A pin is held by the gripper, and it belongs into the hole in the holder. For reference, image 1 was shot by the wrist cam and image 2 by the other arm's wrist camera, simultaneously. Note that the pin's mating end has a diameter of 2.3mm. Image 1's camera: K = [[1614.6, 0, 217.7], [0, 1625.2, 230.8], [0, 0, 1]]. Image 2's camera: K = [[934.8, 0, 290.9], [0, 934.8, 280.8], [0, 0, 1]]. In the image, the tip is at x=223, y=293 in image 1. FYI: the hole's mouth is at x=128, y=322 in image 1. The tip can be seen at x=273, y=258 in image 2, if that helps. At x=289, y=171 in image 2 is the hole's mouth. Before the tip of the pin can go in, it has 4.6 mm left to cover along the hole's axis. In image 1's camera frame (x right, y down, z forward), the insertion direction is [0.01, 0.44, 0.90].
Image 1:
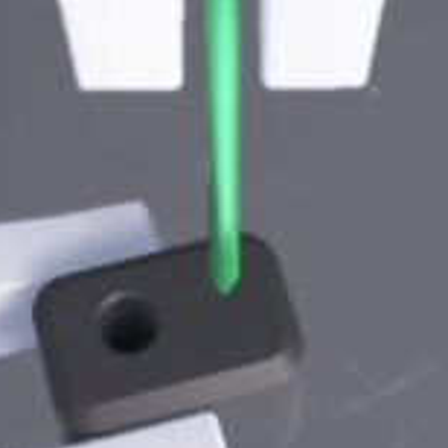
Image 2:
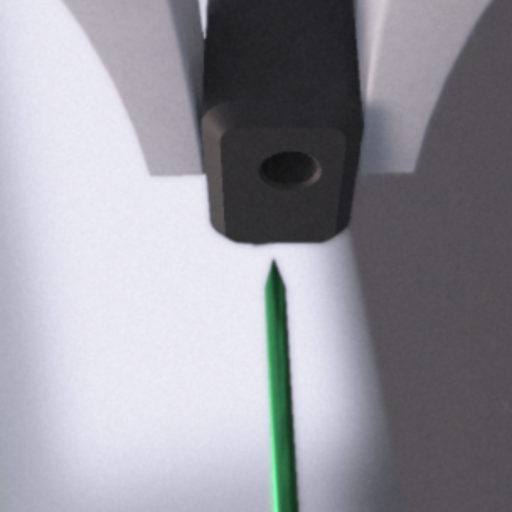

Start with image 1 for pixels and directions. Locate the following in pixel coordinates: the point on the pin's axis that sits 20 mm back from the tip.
x=222, y=170
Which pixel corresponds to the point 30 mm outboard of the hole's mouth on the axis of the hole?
x=101, y=150
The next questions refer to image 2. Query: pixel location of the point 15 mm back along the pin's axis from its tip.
x=280, y=397
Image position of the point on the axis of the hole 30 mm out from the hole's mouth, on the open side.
x=298, y=474
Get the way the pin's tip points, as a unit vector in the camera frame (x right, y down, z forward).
[-0.05, -0.86, 0.51]
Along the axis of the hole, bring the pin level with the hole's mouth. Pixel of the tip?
x=273, y=220
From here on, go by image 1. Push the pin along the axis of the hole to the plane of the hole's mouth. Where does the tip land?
x=224, y=315
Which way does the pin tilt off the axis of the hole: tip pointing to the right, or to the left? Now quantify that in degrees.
0 degrees
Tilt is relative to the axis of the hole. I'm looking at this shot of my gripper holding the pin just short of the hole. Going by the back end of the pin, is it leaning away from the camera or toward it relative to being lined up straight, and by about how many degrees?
Away from the camera, 2°
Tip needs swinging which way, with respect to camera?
Away from the camera.
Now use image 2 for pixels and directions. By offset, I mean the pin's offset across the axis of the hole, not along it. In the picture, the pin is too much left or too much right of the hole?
Too much left
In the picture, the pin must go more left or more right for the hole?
More right
